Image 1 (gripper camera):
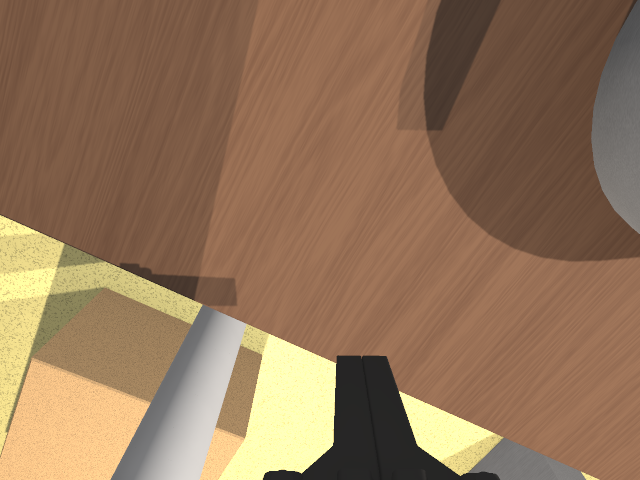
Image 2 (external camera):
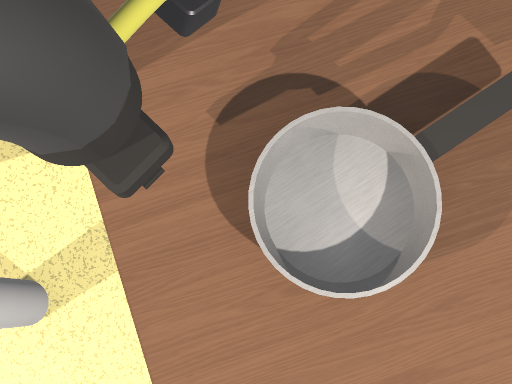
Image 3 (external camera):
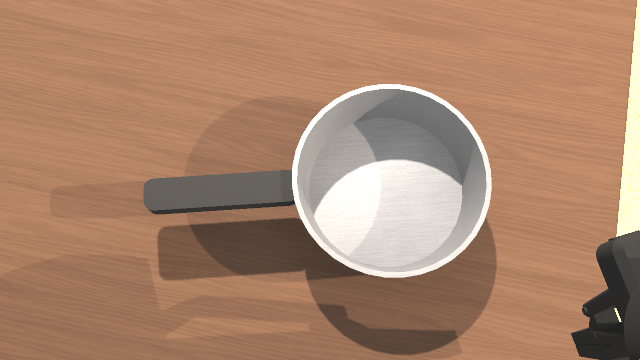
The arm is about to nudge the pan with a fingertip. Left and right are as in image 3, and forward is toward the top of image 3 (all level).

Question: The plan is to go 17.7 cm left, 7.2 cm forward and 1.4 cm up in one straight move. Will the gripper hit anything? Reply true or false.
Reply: false
